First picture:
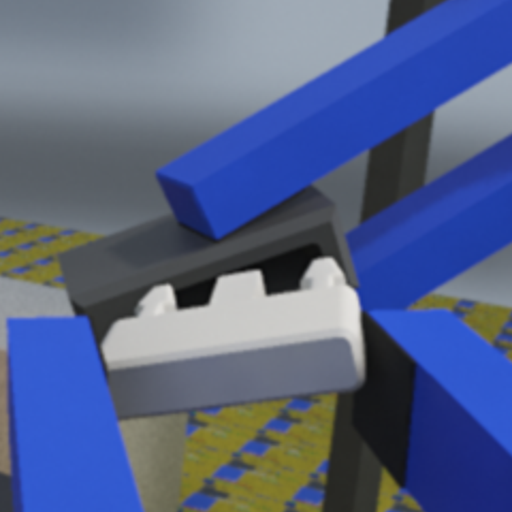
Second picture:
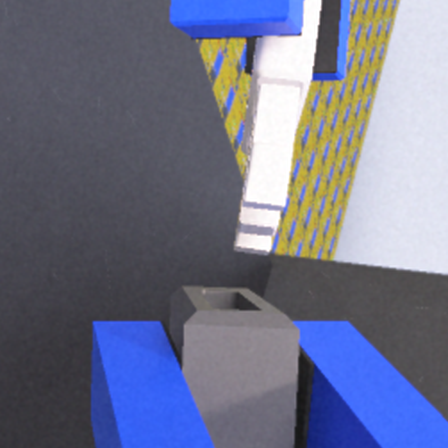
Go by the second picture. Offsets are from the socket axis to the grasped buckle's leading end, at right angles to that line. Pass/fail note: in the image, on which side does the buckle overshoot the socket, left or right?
Right
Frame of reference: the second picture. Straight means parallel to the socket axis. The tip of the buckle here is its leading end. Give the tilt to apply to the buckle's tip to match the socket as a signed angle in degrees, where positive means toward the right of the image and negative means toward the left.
+5°
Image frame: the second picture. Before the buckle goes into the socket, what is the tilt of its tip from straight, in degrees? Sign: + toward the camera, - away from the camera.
+17°
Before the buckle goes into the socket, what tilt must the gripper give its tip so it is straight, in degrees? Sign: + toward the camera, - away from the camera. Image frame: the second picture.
-17°
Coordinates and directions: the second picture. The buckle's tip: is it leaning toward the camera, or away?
toward
